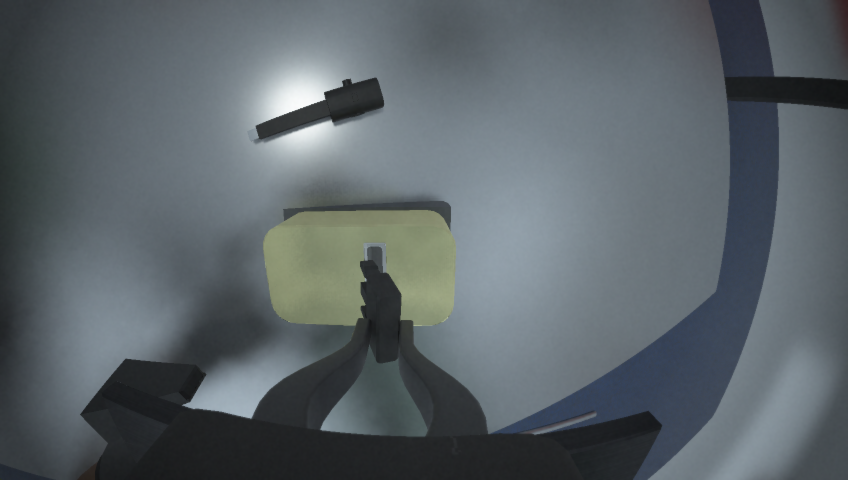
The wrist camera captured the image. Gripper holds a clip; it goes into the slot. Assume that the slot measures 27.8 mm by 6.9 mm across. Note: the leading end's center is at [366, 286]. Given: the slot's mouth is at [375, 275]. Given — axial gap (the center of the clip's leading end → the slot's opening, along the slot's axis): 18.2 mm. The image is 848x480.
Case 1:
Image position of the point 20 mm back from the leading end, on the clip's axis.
[380, 314]

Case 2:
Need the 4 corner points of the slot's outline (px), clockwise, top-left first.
[366, 246], [382, 246], [384, 302], [369, 302]

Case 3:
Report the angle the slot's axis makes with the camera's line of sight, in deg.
22.2

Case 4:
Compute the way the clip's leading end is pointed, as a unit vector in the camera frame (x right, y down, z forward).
[-0.38, -0.37, 0.85]

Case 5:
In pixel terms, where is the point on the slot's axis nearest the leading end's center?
[371, 291]

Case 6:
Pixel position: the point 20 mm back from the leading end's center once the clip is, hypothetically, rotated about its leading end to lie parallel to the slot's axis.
[359, 308]

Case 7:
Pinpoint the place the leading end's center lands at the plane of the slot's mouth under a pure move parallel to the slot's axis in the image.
[371, 270]

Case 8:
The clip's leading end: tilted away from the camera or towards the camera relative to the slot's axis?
Towards

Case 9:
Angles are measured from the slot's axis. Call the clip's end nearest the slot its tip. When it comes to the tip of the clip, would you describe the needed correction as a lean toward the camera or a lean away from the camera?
Away

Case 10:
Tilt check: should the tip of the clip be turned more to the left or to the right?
right

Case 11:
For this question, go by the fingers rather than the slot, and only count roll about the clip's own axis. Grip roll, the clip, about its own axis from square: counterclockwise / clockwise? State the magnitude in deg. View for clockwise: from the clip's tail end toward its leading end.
1.5 deg clockwise

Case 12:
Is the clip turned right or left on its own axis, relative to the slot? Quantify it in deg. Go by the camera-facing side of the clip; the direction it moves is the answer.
2.4 deg right

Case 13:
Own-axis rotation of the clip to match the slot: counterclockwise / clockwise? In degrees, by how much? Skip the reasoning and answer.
2.4 deg counterclockwise

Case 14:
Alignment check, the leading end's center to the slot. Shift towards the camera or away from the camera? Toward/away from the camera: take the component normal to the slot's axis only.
Away

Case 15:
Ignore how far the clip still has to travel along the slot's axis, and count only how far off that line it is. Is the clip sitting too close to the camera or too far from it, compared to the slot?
Too close

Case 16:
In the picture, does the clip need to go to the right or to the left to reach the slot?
It needs to go to the right.

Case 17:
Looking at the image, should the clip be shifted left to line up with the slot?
No
